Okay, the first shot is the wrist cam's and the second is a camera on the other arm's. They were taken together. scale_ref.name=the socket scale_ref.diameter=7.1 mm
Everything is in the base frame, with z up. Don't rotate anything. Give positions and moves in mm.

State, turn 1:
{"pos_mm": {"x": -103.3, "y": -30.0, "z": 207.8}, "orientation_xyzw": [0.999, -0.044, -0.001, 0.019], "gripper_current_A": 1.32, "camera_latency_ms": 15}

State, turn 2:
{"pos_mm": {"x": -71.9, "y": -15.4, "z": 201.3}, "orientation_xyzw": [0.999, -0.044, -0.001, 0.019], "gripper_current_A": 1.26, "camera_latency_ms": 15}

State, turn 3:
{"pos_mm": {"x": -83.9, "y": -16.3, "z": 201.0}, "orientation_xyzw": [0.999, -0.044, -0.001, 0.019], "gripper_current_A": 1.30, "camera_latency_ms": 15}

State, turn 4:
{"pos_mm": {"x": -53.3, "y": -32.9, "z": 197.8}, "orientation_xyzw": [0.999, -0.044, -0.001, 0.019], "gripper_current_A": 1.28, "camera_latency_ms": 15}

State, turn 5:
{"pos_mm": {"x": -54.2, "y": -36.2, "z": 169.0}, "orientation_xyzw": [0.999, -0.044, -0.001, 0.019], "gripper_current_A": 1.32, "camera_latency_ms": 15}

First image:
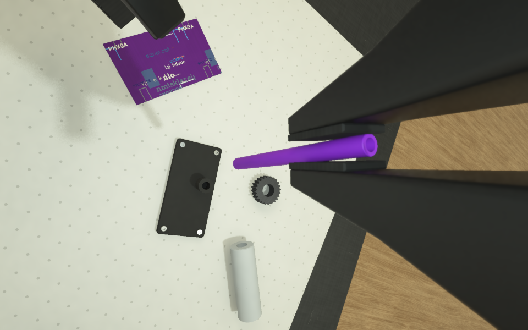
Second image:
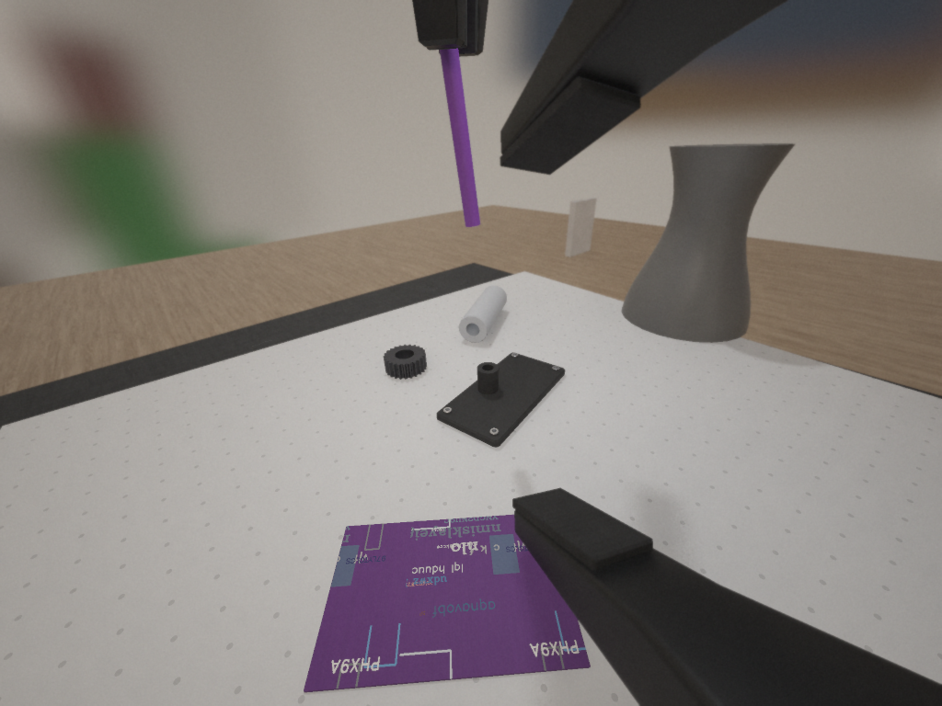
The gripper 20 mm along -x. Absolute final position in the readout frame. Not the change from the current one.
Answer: {"x": -74.2, "y": -36.2, "z": 169.0}
